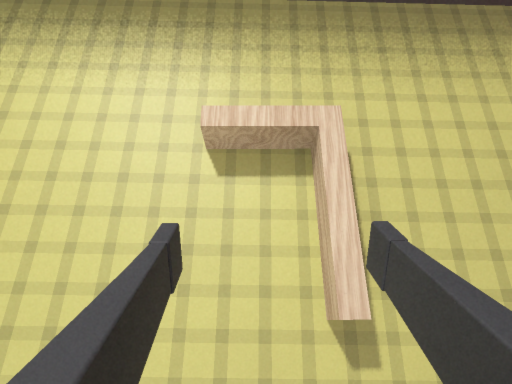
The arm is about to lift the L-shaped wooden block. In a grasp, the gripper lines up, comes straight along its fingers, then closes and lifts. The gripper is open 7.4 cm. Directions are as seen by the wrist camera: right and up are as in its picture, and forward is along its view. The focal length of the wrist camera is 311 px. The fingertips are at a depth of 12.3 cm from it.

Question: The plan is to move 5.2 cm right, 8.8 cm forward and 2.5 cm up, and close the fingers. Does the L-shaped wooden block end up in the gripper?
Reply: Yes.

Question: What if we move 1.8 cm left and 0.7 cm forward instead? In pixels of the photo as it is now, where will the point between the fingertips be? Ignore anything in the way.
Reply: [231, 243]

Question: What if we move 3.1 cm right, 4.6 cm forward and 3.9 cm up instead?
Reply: [326, 160]
